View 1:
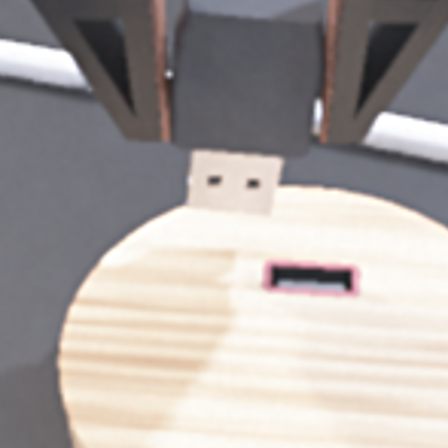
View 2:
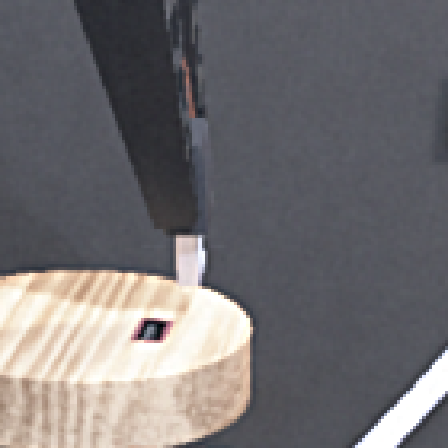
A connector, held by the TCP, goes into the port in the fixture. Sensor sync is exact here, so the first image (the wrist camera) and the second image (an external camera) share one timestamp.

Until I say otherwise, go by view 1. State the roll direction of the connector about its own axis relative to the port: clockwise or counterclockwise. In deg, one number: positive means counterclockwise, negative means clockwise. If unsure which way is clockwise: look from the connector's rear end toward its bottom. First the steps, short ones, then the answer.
Across its bottom, its midline runs from (188, 199) to (272, 206)
Matched to the port, that would run from (188, 197) to (271, 208)
So it's rolled about 3° counterclockwise
So: 3
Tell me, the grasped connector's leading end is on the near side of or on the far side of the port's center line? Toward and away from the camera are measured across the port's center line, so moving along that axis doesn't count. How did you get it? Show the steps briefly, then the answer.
View 1: bottom at (230, 202), port at (311, 278)
View 2: bottom at (191, 275), port at (152, 330)
Let g be the gap along the axis, d the offset away from view 1's camera, and s the offset to the right in view 1
s ≈ -12.4 mm
In view 1 it looks 9.3 mm out along the axis: 0.72 g + 0.69 d + 0.04 s = 9.3
In view 2 it looks 7.8 mm across the axis (right is positive): 0.99 d - 0.15 s = 7.8
Solving: g = 7.9 mm, d = 6.0 mm
So: far side
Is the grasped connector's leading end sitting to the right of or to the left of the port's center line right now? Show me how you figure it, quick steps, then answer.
Bottom at (230, 202), port at (311, 278)
Gap along the axis ≈ 7.7 mm
Pushed straight in, it lands at (229, 244)
Its miss has a component of 83.9 px left
Scale that way ≈ 6.78 px/mm
Offset = 83.9 / 6.78 = 12.4 mm
So: left
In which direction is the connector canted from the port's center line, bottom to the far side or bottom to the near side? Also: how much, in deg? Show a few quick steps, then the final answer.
If it were straight, the connector would be seen about 50° from end-on
It's seen about 47° from end-on
Its rear end leans 50 - 47 = 3° to the near side, so its bottom points to the far side
So: 3° to the far side
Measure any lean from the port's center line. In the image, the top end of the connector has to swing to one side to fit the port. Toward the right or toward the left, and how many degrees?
Toward the left, 5°
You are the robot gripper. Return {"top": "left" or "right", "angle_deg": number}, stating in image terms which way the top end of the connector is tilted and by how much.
{"top": "right", "angle_deg": 5}
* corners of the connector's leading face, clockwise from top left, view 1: (188, 188), (272, 195), (272, 217), (187, 210)
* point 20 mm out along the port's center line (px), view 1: (324, 162)
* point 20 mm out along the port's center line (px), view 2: (152, 234)
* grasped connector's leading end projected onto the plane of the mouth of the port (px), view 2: (190, 312)
